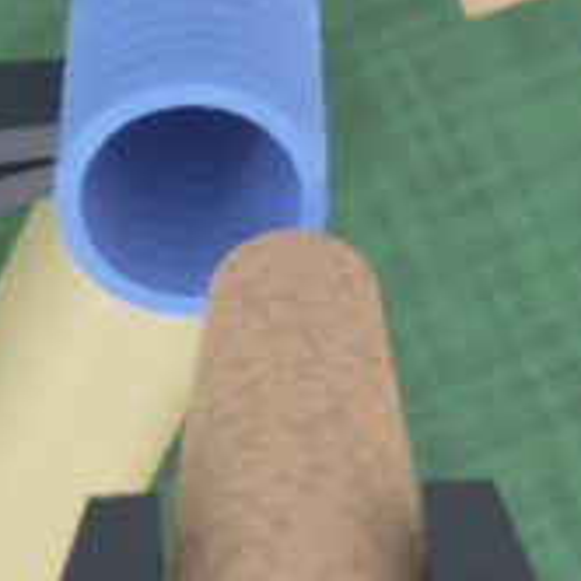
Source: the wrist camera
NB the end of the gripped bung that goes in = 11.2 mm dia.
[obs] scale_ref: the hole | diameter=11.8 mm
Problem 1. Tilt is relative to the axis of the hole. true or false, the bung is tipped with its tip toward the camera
true
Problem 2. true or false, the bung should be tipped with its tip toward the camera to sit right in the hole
false
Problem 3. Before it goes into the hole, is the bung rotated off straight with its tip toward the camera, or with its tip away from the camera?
It's rotated with its tip toward the camera.
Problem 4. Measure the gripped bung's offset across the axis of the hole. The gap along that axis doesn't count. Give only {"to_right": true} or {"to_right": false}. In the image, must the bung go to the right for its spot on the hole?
{"to_right": false}
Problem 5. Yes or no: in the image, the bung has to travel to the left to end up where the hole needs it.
Yes
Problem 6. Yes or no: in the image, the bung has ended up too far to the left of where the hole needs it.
No
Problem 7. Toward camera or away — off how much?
1.9 mm away from the camera.
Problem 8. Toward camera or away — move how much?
1.9 mm toward the camera.
